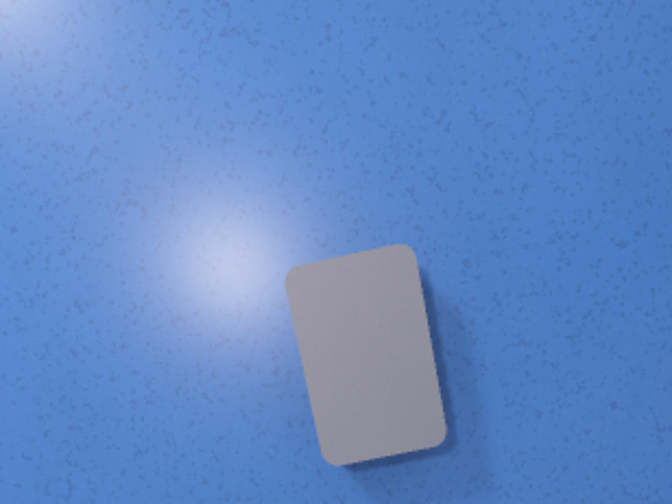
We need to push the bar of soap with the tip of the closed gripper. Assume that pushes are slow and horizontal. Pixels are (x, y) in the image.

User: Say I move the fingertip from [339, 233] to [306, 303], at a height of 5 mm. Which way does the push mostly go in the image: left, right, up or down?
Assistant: down

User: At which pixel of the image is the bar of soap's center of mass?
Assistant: [367, 359]

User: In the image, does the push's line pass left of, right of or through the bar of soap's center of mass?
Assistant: Left of it

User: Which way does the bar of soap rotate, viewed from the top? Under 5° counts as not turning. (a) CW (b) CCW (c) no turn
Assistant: b
